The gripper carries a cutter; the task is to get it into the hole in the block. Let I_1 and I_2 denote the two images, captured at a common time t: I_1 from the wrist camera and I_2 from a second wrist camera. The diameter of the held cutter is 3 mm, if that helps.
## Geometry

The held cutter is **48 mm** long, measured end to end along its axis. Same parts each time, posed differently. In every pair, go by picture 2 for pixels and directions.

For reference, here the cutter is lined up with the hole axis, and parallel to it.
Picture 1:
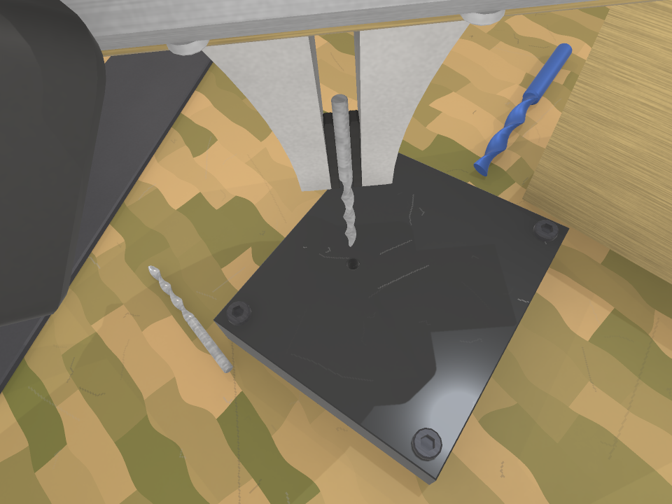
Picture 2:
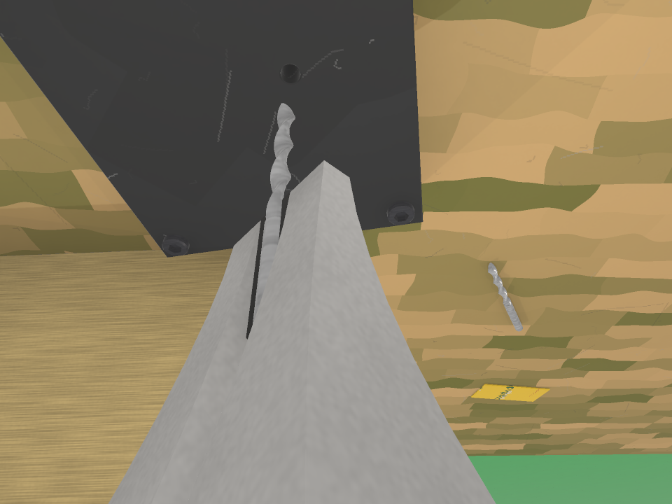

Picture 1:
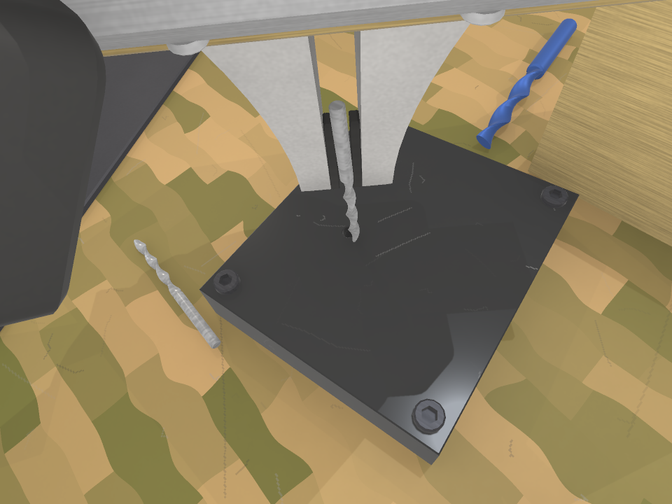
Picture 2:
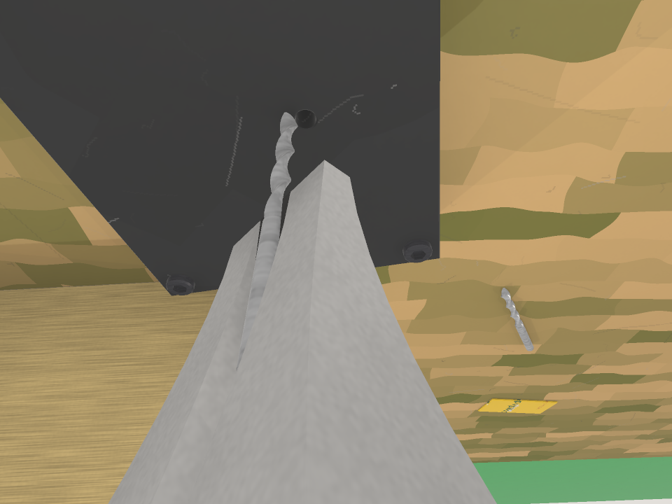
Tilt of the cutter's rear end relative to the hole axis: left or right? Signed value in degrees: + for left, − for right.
+3
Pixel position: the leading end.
x=289, y=119
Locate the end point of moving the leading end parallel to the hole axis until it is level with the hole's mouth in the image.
x=289, y=118

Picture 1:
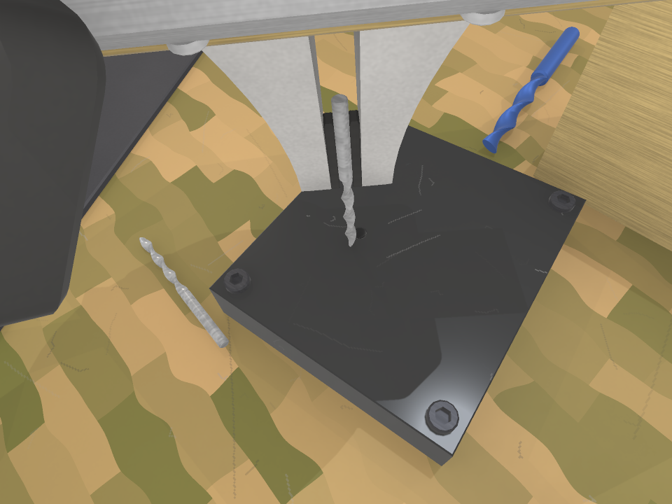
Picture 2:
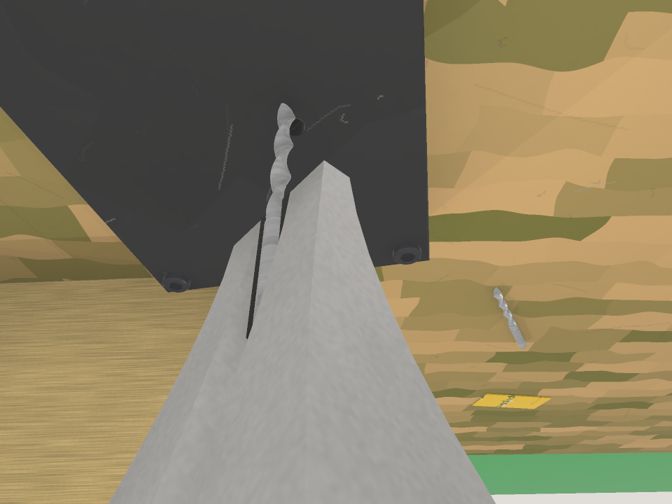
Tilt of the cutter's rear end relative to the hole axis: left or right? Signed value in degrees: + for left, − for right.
0
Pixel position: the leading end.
x=287, y=110
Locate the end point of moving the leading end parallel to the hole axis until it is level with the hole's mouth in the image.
x=287, y=107

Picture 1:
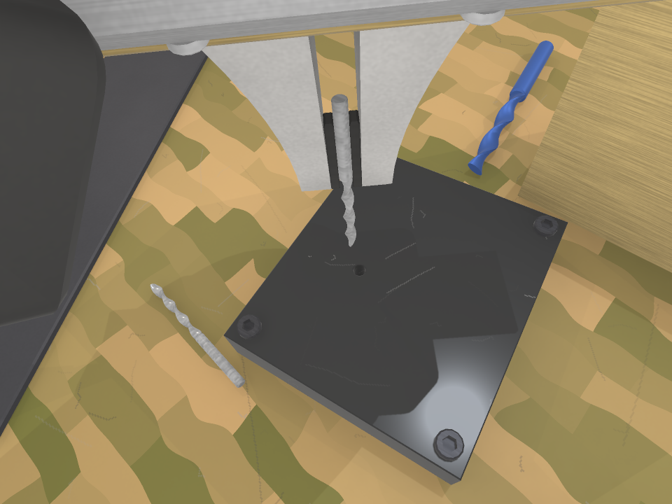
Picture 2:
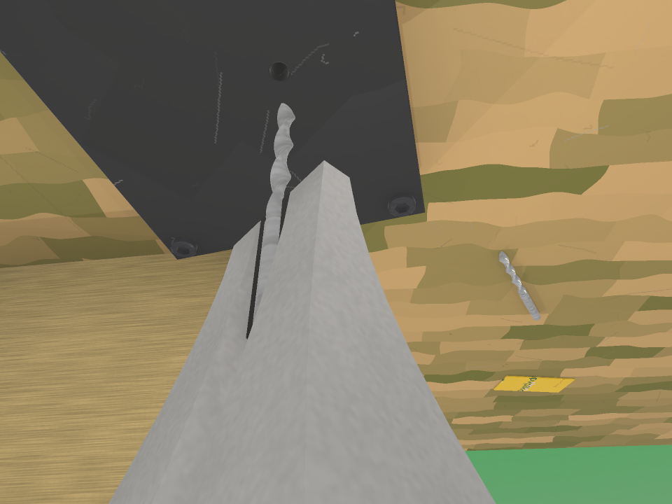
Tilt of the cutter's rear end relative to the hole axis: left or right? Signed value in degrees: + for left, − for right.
0
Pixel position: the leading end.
x=287, y=110
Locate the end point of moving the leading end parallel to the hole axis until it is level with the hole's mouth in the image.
x=290, y=70

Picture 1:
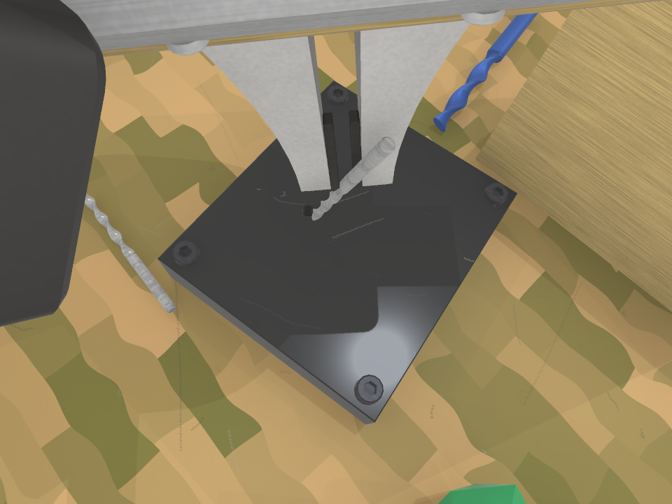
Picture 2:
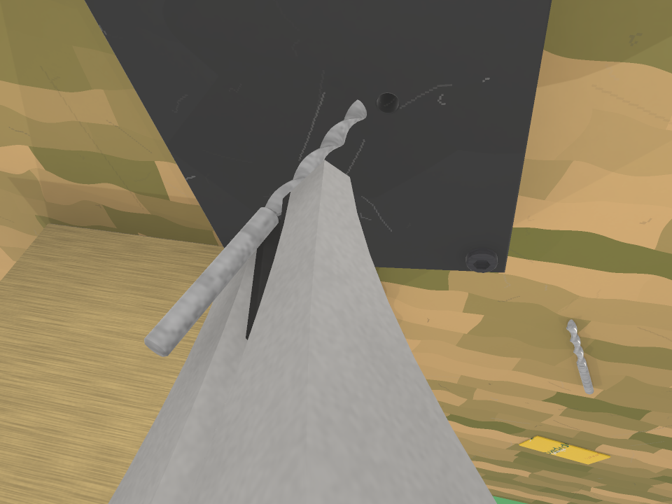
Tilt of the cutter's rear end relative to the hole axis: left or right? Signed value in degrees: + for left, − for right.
+17
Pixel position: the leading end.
x=361, y=108
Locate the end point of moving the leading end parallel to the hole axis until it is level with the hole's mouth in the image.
x=365, y=94
